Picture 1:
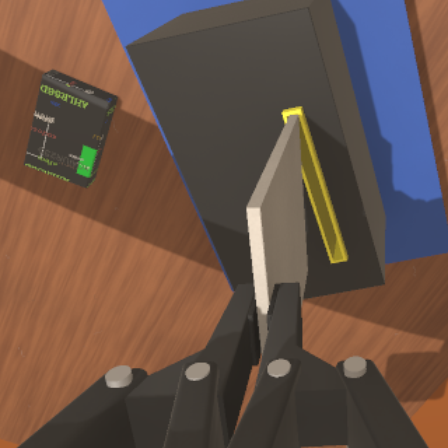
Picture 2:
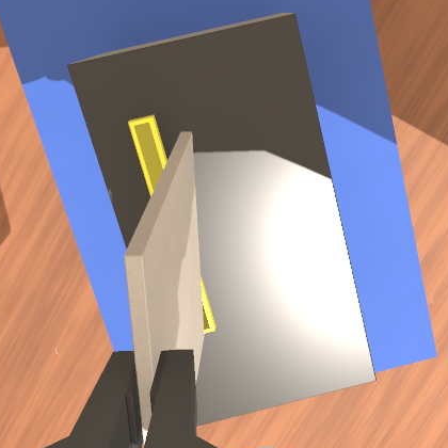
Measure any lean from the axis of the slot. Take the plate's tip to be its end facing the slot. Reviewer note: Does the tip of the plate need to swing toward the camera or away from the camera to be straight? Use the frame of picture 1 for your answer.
The tip needs to swing 6° toward the camera.
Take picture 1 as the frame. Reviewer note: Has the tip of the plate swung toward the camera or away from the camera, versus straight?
The tip has swung 6° away from the camera.
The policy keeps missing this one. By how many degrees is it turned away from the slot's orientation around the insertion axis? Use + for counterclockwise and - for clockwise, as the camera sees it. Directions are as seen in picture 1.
-13°
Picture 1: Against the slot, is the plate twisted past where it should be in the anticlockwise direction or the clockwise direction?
clockwise
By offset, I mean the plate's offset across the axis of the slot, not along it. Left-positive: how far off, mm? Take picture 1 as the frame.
6.2 mm
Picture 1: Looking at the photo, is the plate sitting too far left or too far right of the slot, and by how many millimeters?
Too far left, 6.2 mm
